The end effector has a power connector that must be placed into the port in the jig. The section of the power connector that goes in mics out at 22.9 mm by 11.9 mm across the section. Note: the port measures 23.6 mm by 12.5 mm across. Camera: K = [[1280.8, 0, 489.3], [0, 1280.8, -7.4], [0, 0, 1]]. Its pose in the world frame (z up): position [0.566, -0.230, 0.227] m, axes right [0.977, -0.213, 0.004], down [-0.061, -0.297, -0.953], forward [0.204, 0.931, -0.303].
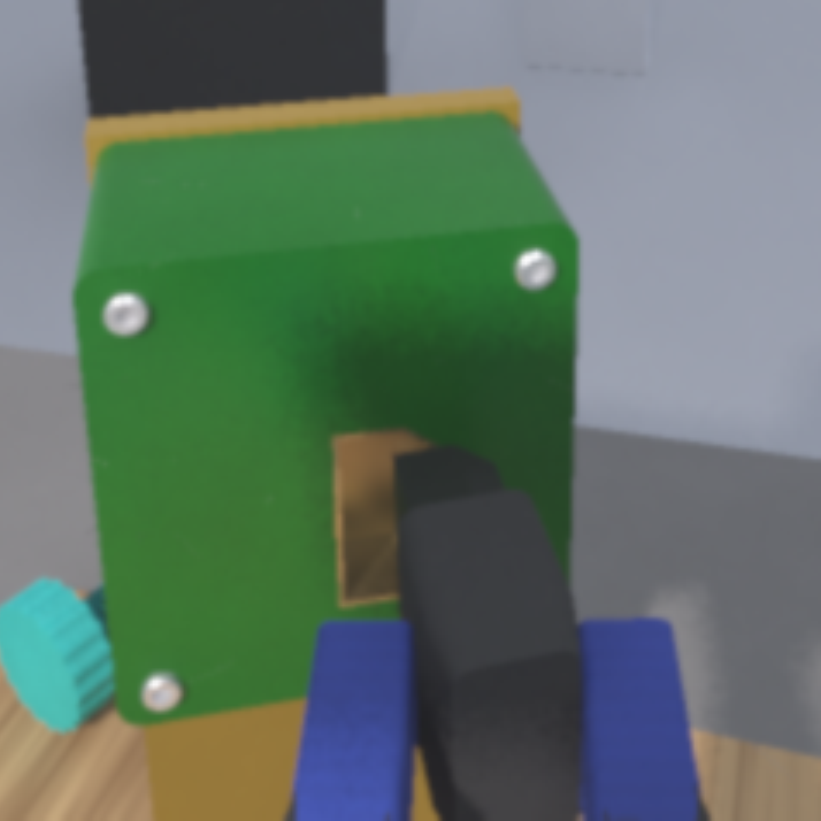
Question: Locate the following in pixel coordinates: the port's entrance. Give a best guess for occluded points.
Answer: (392, 515)

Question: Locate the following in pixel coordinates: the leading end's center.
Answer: (445, 529)

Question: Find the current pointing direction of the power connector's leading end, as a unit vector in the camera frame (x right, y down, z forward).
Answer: [-0.24, -0.27, 0.93]

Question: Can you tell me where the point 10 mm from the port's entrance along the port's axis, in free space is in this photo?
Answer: (405, 575)

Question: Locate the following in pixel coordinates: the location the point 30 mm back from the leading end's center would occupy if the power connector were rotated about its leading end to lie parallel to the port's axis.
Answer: (503, 747)

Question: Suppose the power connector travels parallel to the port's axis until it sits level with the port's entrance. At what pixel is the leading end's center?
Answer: (435, 491)

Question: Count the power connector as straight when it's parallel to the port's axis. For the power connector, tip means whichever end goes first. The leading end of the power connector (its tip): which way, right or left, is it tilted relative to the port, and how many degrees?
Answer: Left, 2°

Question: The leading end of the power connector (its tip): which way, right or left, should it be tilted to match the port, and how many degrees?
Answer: Right, 2°

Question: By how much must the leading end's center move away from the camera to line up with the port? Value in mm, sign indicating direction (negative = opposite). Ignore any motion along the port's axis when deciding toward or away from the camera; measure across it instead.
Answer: 2

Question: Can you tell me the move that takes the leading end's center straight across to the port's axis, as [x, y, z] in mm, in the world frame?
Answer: [-5.3, 0.0, -2.6]

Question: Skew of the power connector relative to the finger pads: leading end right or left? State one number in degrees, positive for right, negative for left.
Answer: -14

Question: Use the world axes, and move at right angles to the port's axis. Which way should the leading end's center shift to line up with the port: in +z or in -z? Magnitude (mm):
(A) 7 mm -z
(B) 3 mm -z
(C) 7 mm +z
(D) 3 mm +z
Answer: B

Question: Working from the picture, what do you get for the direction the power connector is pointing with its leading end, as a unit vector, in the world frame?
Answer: [-0.03, 1.00, -0.03]

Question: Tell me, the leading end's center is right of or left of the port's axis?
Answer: right

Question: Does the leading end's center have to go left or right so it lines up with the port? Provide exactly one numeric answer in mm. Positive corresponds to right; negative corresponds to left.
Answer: -6
